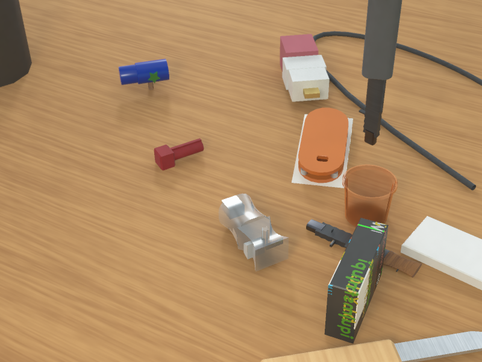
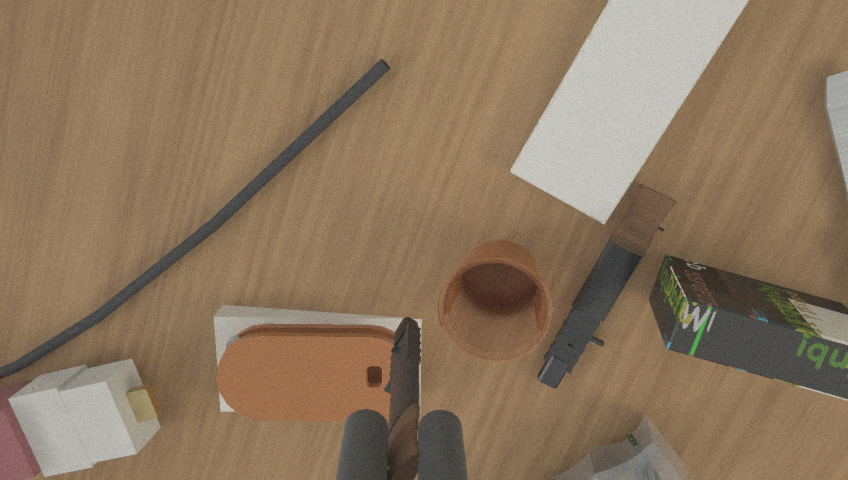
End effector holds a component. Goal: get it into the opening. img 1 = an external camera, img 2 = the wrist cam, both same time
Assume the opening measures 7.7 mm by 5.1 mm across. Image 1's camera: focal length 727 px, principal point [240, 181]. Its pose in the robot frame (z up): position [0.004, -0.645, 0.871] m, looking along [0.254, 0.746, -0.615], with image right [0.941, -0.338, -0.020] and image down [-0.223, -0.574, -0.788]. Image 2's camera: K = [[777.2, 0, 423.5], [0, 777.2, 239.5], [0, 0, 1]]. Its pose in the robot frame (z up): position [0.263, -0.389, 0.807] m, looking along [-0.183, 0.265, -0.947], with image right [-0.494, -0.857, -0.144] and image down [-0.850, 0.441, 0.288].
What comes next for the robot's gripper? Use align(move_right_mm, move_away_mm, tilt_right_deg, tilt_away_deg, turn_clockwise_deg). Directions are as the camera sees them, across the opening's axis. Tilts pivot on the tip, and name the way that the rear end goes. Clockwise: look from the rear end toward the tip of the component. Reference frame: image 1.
align(-30.1, 11.8, 0, 0, -29)
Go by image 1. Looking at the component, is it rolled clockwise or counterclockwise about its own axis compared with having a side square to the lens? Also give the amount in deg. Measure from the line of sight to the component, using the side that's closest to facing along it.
Can't tell exactly from this view: probably between 38° clockwise and 7° clockwise. I'd look again from closer, or from another side.
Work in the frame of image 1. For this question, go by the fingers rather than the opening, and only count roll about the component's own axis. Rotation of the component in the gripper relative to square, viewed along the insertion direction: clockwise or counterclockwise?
Clockwise
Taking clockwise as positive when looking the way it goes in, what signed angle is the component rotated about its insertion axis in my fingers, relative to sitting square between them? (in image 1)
29°
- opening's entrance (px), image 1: [322, 158]
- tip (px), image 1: [370, 141]
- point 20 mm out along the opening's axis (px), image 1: [323, 137]
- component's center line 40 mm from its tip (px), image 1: [375, 92]
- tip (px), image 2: [406, 329]
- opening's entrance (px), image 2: [374, 377]
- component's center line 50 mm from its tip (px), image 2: [403, 419]
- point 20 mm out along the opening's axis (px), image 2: [371, 407]
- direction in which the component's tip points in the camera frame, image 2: [-0.01, -0.29, 0.96]
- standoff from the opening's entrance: 29.9 mm
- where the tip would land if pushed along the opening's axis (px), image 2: [407, 291]
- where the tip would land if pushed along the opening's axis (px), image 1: [366, 174]
